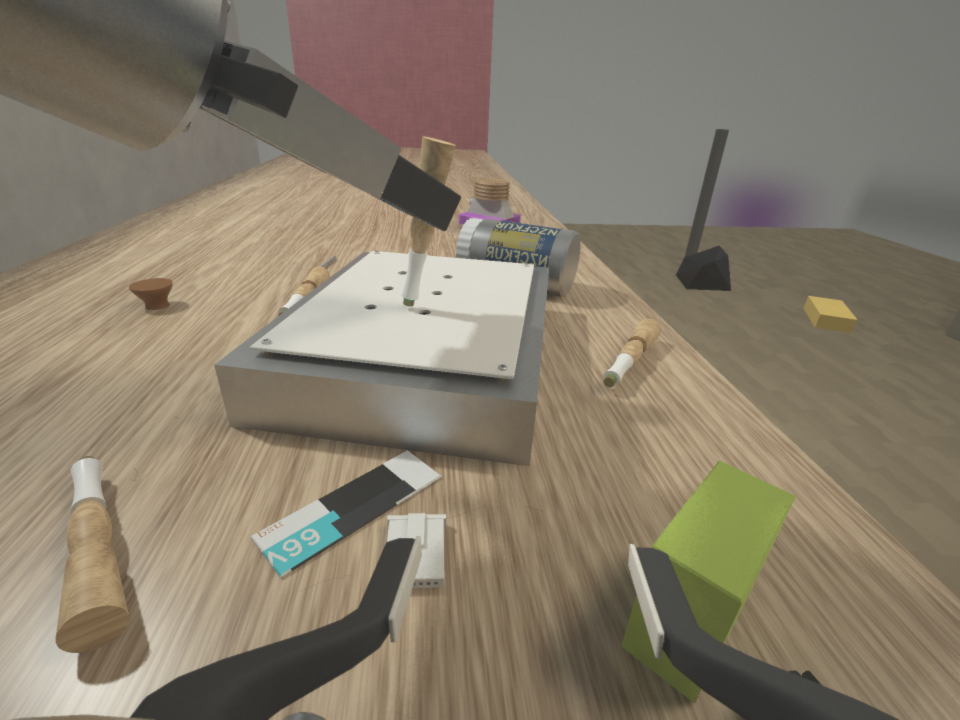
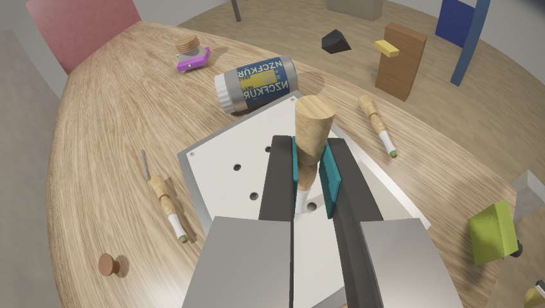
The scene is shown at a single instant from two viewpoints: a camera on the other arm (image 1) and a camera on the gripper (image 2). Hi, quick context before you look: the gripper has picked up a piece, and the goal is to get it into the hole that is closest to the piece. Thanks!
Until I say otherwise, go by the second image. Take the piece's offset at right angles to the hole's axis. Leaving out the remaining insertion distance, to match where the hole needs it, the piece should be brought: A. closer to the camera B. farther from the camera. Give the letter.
B
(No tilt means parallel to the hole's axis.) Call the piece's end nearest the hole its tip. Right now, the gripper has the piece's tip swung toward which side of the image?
Left
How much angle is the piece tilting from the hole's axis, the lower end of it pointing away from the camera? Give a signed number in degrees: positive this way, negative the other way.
-9
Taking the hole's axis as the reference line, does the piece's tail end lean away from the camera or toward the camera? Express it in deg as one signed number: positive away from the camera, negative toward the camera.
9
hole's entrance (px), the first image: (424, 312)
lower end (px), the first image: (408, 304)
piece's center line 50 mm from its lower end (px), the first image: (425, 215)
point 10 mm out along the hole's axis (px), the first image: (424, 295)
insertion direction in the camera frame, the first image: [-0.04, 0.88, 0.48]
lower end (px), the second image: (298, 210)
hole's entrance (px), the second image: (311, 206)
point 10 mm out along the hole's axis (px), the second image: (312, 201)
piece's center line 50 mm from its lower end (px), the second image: (306, 165)
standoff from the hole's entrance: 3 mm
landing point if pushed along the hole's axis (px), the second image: (298, 211)
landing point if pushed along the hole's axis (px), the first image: (408, 308)
